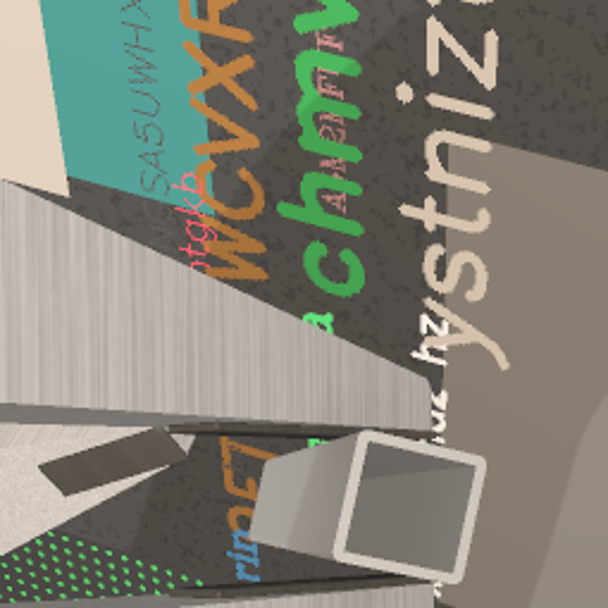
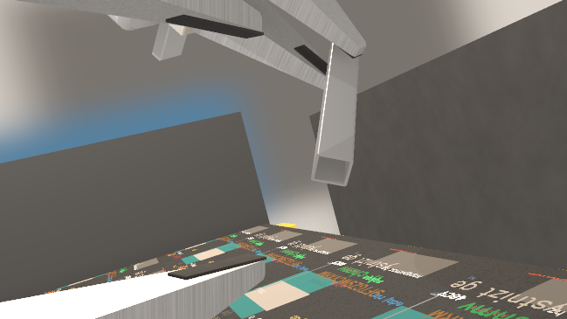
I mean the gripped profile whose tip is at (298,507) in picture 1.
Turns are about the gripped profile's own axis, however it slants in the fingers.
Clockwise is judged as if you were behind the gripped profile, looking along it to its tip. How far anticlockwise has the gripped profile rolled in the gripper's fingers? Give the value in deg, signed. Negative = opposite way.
-13
